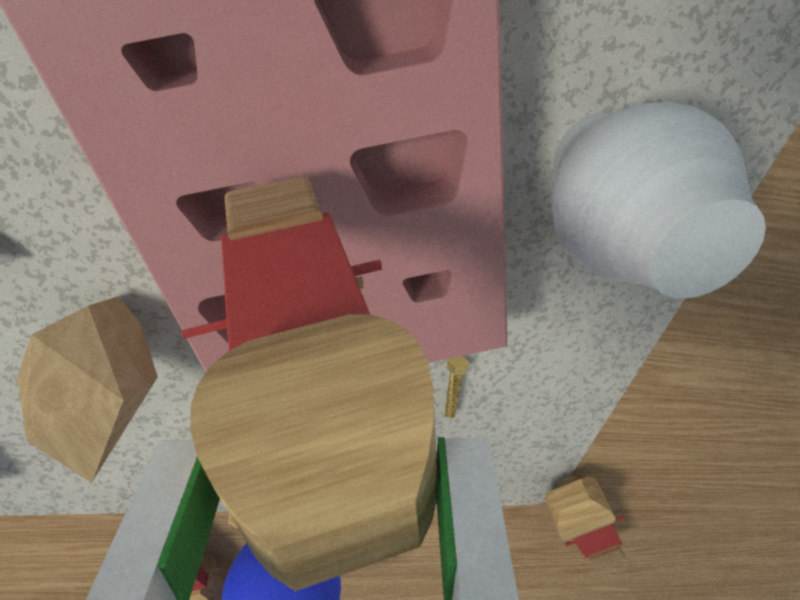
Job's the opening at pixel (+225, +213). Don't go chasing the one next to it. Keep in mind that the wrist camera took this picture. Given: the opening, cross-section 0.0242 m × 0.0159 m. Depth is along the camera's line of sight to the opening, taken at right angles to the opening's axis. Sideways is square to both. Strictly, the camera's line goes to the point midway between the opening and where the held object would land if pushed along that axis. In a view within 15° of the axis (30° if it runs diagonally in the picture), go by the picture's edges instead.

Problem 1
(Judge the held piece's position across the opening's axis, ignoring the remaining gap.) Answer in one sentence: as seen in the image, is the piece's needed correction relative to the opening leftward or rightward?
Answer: Its needed correction is leftward.
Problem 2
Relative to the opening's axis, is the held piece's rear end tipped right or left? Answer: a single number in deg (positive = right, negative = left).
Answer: 9
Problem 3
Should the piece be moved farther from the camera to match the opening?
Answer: Yes
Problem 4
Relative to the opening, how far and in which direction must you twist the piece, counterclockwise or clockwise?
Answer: Twist it 4° counterclockwise.
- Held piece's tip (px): (272, 205)
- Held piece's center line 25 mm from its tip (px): (284, 256)
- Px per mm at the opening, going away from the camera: 3.1
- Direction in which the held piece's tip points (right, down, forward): [-0.30, -0.60, 0.74]
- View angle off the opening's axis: 29°
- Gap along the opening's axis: 11 mm
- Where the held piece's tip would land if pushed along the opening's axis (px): (274, 188)
